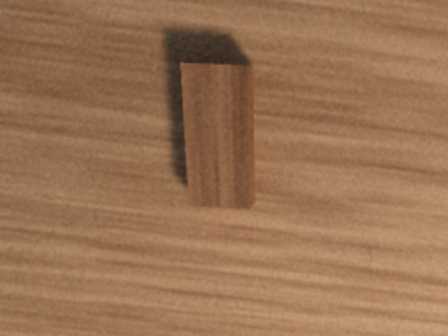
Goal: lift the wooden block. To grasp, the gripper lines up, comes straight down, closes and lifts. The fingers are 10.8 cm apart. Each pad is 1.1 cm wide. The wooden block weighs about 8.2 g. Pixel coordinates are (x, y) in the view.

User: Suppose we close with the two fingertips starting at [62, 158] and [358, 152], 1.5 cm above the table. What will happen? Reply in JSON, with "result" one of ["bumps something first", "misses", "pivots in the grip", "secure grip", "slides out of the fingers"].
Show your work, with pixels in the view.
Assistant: Way in: clear.
Between the pads: nothing. They close 0.3 cm short of it.
Answer: {"result": "misses"}
